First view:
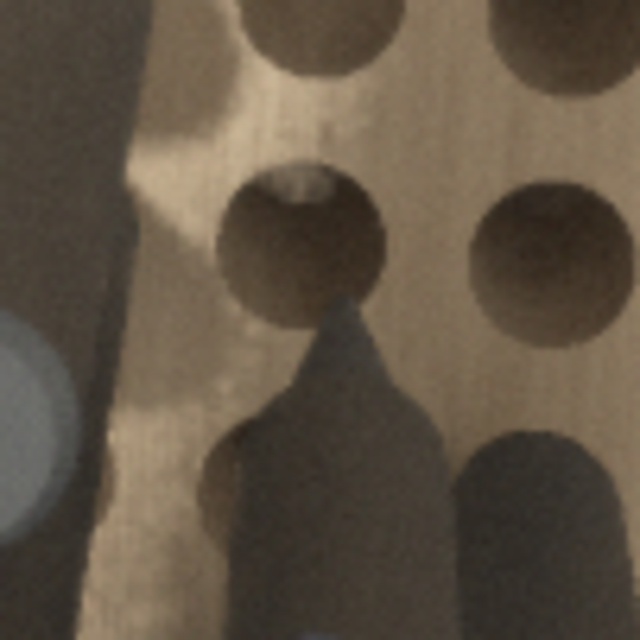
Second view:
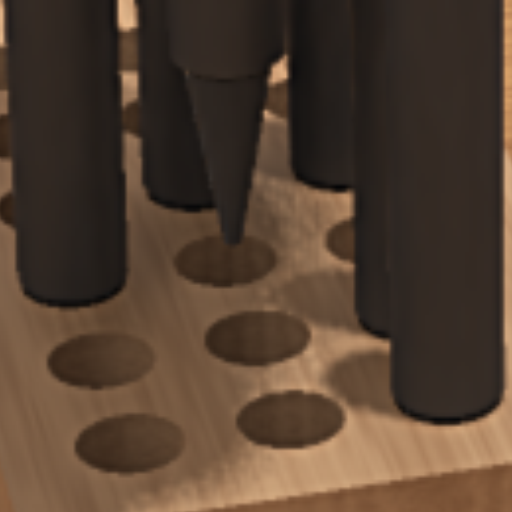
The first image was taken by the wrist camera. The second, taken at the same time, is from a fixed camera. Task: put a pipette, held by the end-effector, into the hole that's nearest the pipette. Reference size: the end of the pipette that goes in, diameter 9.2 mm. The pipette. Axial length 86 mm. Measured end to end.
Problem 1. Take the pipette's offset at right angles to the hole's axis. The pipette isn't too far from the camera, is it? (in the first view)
No, it isn't.
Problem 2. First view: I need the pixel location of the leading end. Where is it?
[342, 309]
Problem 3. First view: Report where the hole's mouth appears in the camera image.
[301, 245]
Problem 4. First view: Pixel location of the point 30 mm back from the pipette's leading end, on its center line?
[342, 548]
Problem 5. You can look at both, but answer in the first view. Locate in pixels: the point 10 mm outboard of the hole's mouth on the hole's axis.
[299, 310]
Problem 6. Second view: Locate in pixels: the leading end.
[232, 241]
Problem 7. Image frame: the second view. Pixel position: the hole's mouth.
[257, 337]
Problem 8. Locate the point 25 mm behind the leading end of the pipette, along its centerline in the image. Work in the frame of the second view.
[227, 26]
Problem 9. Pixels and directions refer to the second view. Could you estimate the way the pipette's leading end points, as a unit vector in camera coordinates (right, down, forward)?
[-0.04, 0.90, 0.44]
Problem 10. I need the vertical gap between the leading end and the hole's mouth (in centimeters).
1.29 cm
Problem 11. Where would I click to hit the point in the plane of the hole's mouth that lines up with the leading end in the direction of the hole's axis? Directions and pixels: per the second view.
[236, 348]
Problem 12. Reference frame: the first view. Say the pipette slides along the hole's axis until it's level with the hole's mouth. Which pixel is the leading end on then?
[342, 225]
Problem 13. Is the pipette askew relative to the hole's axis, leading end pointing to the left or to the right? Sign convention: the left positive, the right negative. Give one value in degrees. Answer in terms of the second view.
0
